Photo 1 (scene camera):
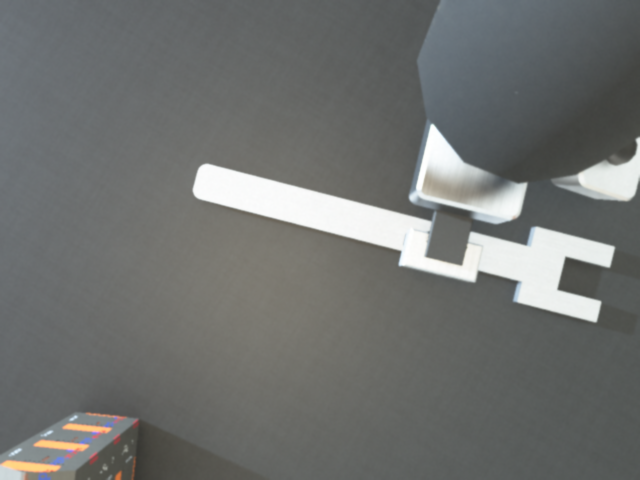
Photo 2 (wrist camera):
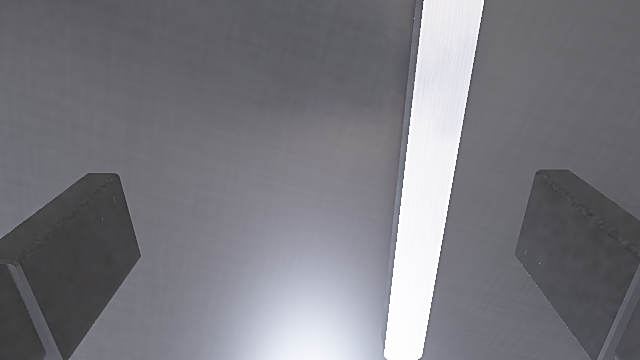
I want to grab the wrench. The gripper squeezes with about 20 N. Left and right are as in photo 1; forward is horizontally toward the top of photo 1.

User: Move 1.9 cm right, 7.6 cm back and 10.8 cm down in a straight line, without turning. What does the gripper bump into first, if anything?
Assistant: The table
